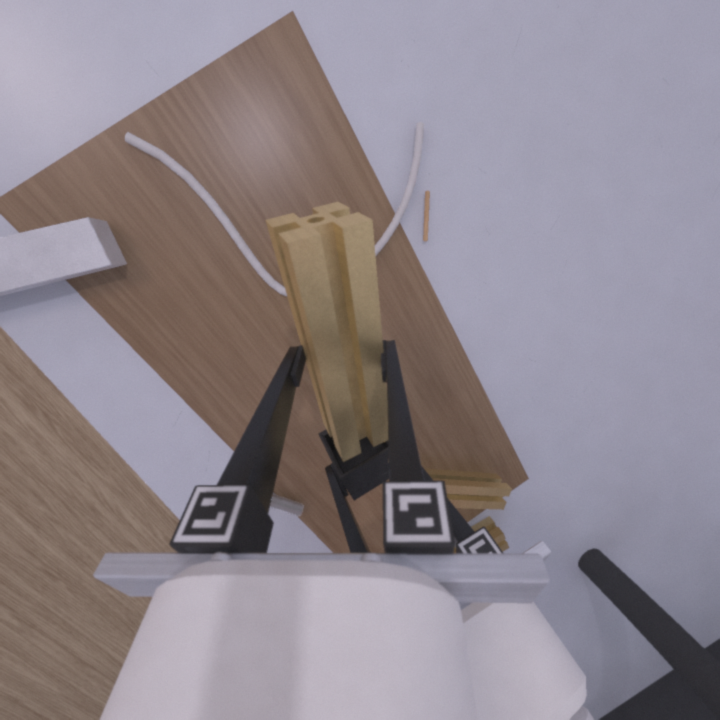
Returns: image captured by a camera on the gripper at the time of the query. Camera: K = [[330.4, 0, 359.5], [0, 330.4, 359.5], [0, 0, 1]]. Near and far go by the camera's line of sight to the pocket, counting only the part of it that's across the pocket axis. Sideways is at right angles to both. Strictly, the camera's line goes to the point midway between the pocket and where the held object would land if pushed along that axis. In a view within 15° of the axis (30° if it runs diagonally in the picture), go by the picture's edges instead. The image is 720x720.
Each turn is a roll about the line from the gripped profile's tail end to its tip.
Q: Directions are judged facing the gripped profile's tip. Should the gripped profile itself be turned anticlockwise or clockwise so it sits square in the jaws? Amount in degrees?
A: Anticlockwise, 28°
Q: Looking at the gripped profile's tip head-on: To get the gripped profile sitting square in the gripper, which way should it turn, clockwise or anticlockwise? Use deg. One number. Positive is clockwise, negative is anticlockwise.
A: -28
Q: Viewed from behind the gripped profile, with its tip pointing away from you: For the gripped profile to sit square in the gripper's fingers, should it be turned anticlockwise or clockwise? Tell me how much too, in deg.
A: Clockwise, 28°
